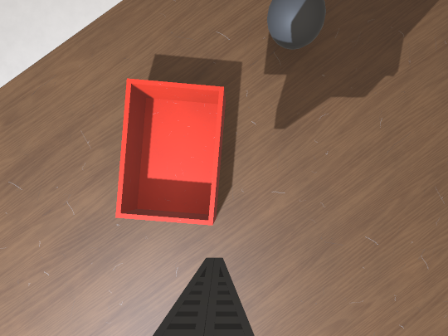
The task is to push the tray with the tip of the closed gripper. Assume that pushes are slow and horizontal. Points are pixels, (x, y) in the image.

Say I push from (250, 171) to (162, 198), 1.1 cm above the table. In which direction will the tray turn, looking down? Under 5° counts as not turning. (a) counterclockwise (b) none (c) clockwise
c
